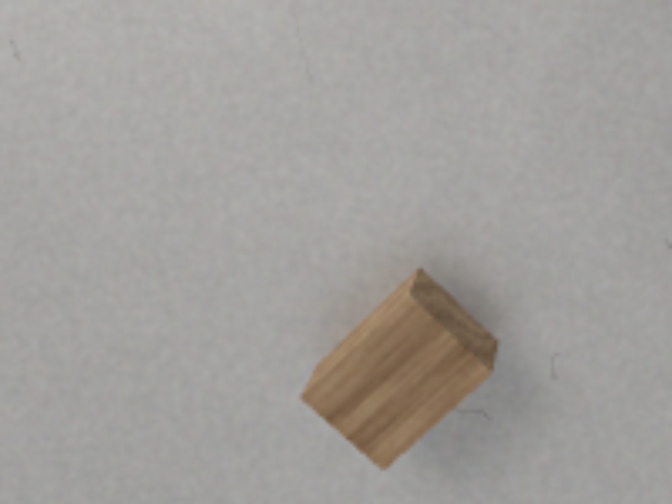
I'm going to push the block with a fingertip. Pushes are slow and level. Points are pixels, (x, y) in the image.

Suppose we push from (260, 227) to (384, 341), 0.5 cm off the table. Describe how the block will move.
It slides along with almost no turn.
